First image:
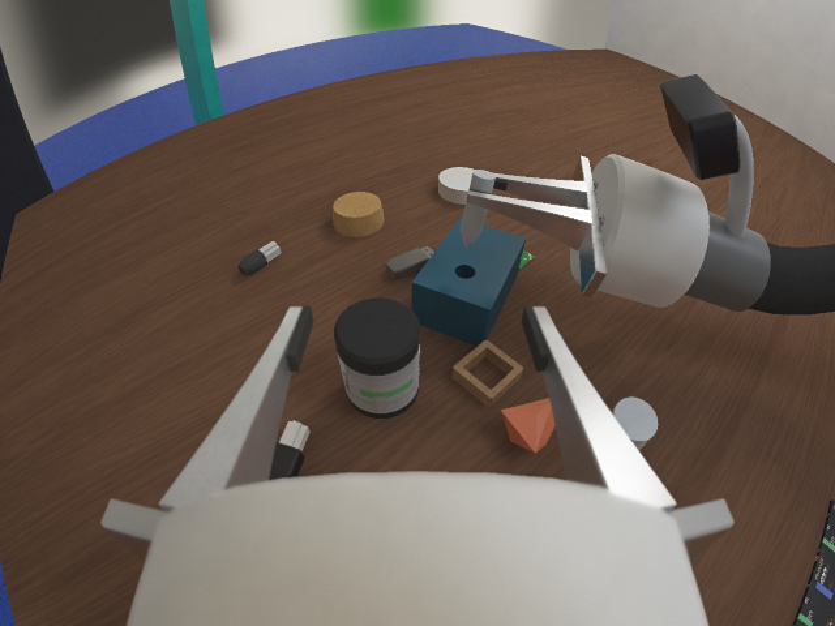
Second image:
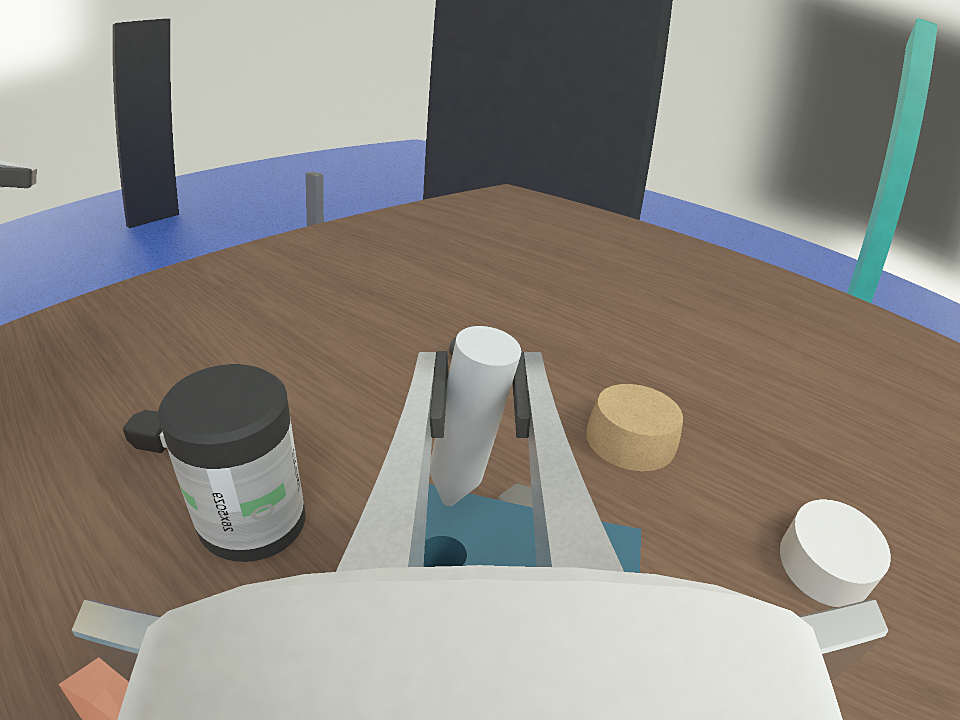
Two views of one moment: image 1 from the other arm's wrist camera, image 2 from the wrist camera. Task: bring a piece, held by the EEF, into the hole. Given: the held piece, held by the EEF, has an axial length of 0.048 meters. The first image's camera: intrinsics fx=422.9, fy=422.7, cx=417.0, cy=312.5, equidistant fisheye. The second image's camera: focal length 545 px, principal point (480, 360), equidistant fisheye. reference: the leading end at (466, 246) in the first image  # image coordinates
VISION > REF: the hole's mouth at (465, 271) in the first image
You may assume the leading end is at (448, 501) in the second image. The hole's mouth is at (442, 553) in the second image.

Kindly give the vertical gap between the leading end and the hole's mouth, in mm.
20

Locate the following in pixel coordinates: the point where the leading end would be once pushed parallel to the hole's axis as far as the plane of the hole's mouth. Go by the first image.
(463, 270)

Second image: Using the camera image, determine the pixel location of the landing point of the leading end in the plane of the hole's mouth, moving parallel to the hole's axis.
(445, 551)

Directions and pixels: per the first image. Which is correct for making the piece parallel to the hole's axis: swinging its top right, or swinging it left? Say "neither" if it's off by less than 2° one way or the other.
Left

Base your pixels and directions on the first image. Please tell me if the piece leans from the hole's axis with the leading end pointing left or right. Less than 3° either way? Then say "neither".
Left

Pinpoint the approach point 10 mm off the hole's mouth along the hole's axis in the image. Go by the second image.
(443, 529)

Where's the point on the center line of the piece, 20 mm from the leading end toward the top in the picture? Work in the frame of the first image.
(473, 217)

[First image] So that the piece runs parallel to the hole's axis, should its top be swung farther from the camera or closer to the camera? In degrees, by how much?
7° closer

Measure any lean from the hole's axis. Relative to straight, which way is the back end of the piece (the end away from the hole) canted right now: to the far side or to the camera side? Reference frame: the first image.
Far side

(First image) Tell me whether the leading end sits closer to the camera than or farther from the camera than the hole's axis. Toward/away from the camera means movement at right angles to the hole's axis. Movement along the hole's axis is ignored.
Farther

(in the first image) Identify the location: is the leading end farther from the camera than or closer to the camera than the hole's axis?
Farther

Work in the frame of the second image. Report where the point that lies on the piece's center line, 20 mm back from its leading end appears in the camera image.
(462, 445)

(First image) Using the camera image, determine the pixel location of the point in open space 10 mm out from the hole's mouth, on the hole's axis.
(466, 259)
